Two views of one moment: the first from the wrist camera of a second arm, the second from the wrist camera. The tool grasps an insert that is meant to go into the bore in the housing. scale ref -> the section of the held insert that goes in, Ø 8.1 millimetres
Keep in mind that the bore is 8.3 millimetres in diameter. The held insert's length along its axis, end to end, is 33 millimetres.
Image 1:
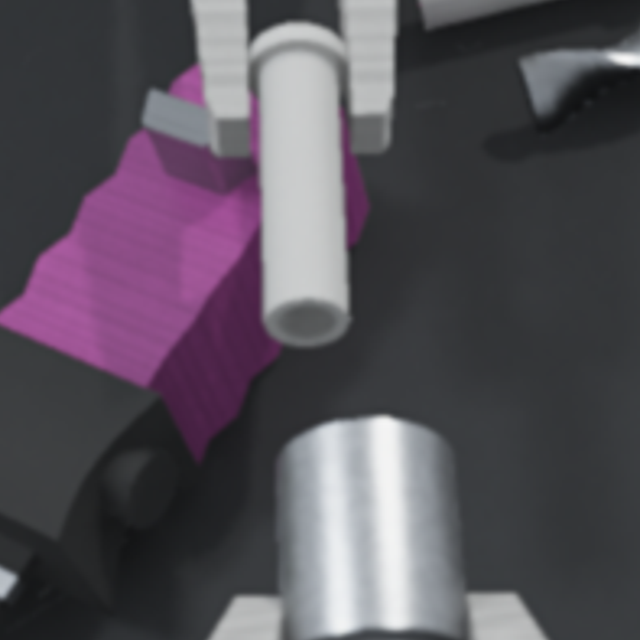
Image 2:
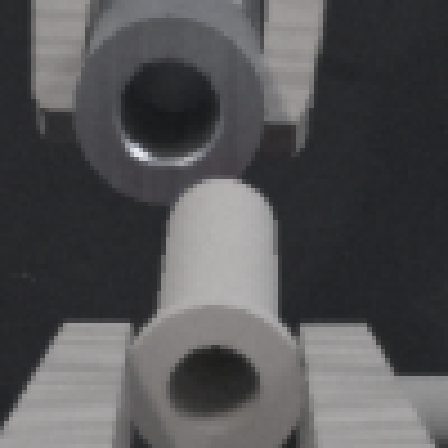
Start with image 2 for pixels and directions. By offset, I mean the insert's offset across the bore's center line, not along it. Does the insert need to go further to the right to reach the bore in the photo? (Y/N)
N
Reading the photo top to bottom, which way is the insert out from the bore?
Toward the bottom
